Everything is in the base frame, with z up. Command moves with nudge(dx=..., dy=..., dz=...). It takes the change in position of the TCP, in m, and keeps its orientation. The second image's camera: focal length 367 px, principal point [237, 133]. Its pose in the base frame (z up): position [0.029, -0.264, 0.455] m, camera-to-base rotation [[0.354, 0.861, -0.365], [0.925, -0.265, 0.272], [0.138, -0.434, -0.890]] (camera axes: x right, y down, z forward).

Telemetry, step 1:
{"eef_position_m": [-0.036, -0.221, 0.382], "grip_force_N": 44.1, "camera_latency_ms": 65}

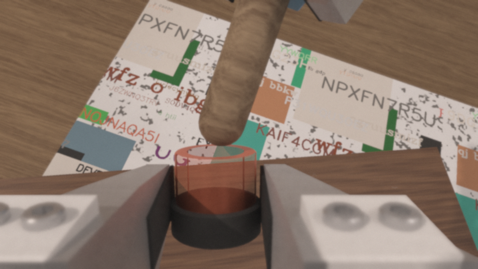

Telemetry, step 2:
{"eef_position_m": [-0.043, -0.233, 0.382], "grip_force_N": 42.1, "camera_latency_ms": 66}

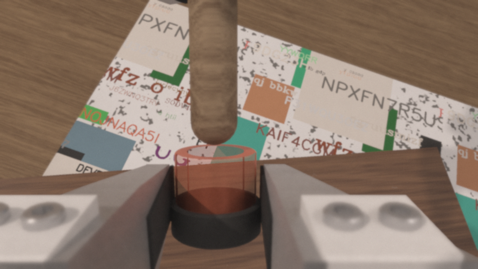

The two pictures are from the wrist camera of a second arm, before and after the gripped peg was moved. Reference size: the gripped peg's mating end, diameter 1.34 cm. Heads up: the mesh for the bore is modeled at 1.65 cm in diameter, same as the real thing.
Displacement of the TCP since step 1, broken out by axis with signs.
[-0.007, -0.012, 0.000]

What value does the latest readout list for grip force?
42.1 N
